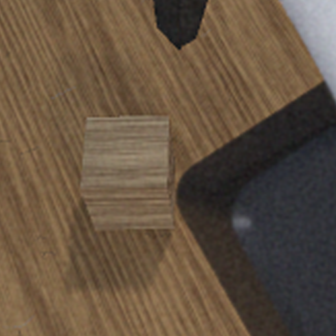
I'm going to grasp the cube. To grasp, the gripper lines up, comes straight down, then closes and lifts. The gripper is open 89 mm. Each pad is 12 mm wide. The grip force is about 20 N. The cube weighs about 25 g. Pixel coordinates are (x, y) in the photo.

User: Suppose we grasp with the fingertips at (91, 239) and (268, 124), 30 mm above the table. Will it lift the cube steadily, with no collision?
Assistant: No
